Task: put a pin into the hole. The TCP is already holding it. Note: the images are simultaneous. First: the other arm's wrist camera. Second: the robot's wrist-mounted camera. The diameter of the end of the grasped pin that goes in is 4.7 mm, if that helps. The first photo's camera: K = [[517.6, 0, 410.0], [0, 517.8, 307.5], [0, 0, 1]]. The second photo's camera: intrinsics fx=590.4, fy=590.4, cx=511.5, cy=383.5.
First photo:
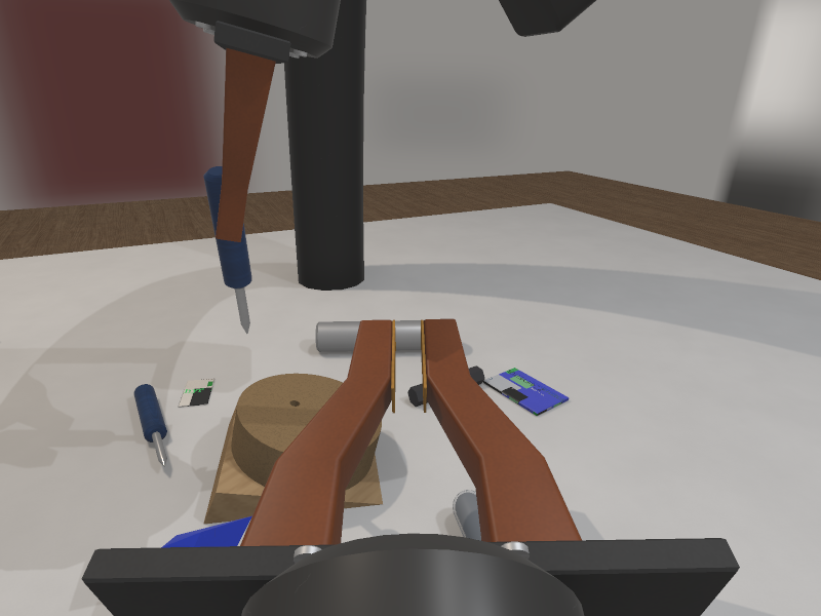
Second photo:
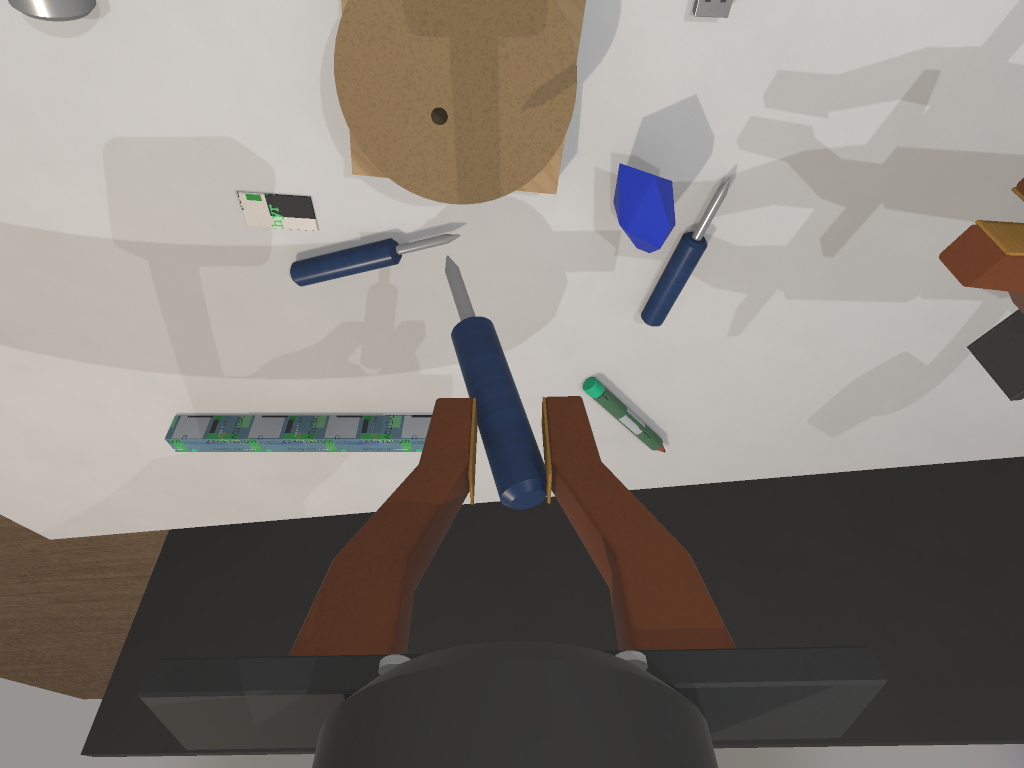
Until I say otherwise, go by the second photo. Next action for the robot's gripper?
Tilt the pin's tail end 19° left and 9° towards the camera, pivoting on its tip. Shift the pin 12.4 mm left and 29.5 mm towards the camera. Then push it straight in.
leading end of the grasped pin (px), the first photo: (247, 333)
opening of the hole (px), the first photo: (294, 403)
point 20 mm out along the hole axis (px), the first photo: (300, 373)
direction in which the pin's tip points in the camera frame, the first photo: [-0.07, 0.77, 0.64]
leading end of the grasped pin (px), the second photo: (447, 256)
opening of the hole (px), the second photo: (439, 116)
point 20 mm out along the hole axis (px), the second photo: (434, 133)
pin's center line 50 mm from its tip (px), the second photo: (486, 372)
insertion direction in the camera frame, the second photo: [-0.01, -0.62, 0.78]
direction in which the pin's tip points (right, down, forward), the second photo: [-0.28, -0.77, 0.58]
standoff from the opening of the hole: 43.5 mm
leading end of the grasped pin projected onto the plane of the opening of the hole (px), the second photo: (455, 204)
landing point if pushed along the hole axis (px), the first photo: (236, 404)
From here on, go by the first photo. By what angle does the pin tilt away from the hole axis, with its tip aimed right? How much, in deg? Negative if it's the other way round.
12
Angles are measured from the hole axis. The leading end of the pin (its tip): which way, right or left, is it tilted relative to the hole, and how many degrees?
Right, 12°
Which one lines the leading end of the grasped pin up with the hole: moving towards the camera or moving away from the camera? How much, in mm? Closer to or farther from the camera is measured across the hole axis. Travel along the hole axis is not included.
away, 7.3 mm
